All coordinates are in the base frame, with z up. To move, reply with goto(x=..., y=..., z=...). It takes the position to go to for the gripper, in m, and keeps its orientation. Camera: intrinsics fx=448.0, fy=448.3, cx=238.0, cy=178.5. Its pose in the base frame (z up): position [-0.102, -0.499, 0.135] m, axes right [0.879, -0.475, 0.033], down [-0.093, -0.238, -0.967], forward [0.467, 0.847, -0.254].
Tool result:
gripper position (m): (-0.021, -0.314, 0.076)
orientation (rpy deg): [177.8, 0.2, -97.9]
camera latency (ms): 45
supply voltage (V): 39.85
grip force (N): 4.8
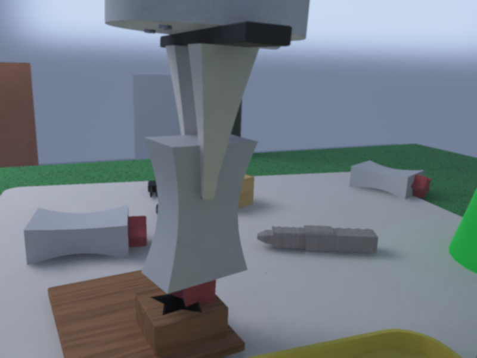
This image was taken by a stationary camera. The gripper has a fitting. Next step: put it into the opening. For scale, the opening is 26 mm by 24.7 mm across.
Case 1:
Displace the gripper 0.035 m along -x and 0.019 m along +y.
goto(x=-0.056, y=-0.295, z=0.076)
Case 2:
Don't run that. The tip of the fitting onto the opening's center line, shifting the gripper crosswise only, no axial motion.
goto(x=-0.028, y=-0.315, z=0.076)
